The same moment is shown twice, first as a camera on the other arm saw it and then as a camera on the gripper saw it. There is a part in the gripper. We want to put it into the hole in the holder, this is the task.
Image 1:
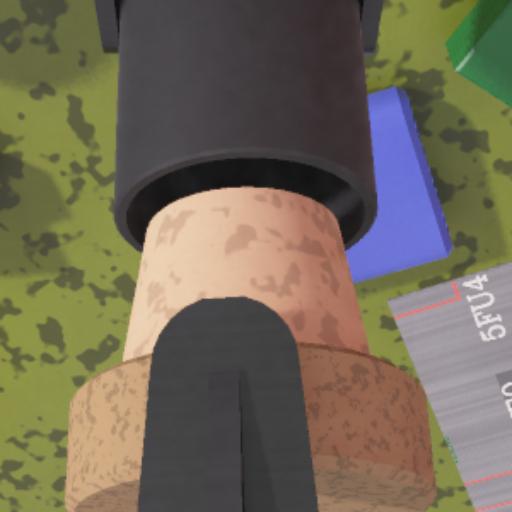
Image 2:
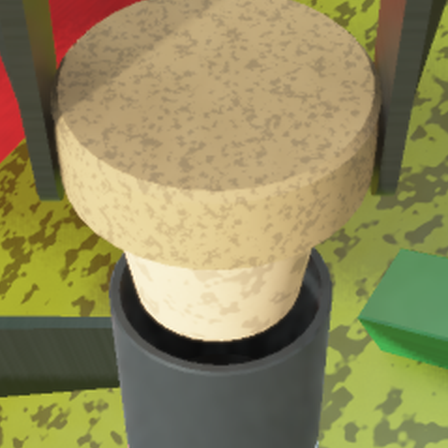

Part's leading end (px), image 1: (243, 235)
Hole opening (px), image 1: (245, 220)
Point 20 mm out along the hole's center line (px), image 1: (250, 367)
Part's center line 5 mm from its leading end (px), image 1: (244, 271)
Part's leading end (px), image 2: (218, 278)
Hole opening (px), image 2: (220, 286)
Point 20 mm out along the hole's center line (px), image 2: (219, 186)
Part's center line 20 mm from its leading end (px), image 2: (217, 175)
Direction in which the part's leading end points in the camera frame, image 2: [0.01, 0.58, 0.81]
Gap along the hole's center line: 2 mm
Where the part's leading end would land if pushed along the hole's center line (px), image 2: (218, 288)
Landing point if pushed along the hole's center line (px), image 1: (242, 219)
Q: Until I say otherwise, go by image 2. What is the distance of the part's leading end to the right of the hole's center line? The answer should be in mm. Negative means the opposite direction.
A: 0
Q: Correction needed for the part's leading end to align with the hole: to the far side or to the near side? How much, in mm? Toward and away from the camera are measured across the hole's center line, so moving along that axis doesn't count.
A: 0 mm
